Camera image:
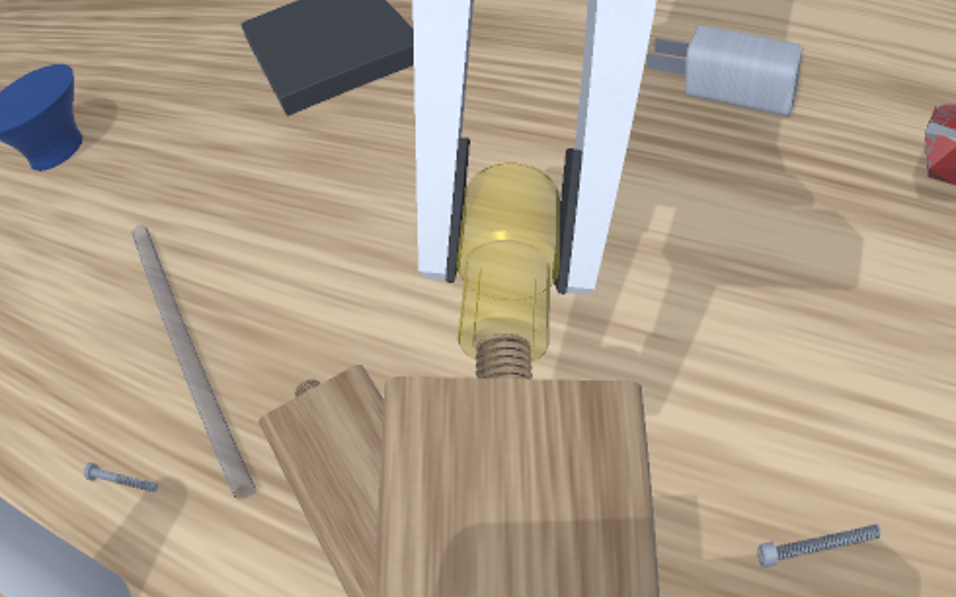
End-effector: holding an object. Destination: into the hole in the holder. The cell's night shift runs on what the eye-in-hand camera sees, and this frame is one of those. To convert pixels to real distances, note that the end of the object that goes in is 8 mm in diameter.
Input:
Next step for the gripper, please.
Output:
Swing the object's rear end 5 degrees to the left and 6 degrees nearer to the camera, pivoting on its tip. Shift the object 3.6 mm further from the camera. Then push it straight in.
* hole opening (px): (503, 343)
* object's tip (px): (503, 346)
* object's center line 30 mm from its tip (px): (506, 553)
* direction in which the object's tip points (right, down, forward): [0.03, -0.84, 0.55]
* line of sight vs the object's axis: 60 degrees
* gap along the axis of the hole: 3.1 mm
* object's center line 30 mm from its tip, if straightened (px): (488, 544)
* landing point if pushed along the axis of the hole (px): (504, 329)
